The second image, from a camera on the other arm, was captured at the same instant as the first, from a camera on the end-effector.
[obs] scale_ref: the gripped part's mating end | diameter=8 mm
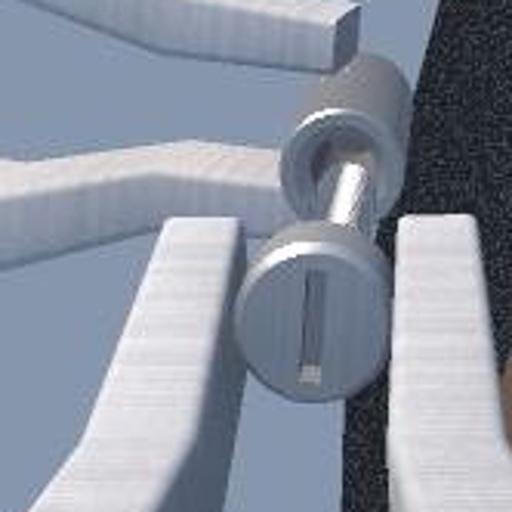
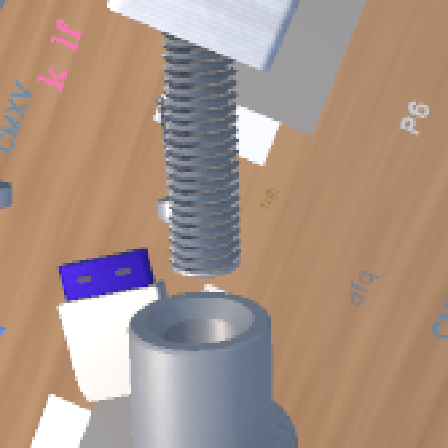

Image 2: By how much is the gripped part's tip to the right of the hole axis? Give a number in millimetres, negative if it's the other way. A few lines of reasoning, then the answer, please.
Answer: Tip at [205, 264], hole at [199, 319]
Gap along the axis ≈ 6.0 mm
Pushed straight in, it lands at [207, 314]
Its miss has a component of 7.6 px to the right
Scale that way ≈ 9.0 px/mm
Offset = 7.6 / 9.0 = 0.8 mm
So: 0.8
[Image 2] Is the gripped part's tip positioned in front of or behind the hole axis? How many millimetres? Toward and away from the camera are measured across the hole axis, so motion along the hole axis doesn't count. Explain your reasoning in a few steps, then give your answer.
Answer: Image 2: tip at [205, 264], hole at [199, 319]
Image 1: tip at [347, 193], hole at [341, 172]
Let g be the gap along the axis, d the offset away from image 2's camera, and s the offset to the right in image 2
s ≈ 0.8 mm
In image 2 it looks 6.0 mm out along the axis: 0.9 g + 0.43 d = 6.0
In image 1 it looks 1.4 mm across the axis (right is positive): 0.95 d + 0.31 s = 1.4
Solving: g = 6.1 mm, d = 1.2 mm
So: behind, 1.2 mm
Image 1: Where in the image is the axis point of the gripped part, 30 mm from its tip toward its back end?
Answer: [322, 289]
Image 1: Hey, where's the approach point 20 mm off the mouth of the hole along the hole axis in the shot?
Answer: [326, 226]
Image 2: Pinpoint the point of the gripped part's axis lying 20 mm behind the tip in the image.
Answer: [200, 89]
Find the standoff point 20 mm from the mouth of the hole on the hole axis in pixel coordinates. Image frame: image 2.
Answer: [194, 147]
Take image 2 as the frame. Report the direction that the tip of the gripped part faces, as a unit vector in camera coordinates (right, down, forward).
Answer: [0.00, 0.96, 0.29]
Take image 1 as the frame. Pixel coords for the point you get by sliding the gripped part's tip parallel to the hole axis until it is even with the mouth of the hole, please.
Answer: [351, 178]
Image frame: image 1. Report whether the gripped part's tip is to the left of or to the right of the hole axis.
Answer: right
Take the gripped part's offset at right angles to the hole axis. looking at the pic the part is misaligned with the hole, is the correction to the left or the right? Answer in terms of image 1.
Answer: to the left
